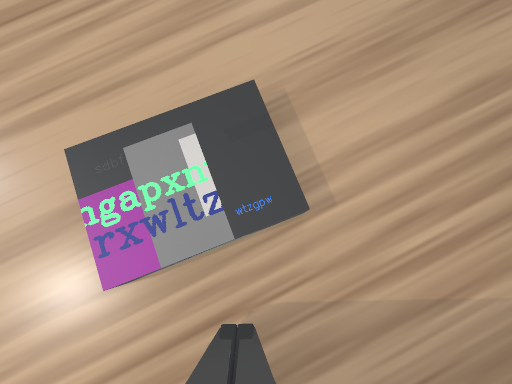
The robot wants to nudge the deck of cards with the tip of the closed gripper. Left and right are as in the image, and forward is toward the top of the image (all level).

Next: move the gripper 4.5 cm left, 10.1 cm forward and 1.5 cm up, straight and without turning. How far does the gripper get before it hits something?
About 3.0 cm
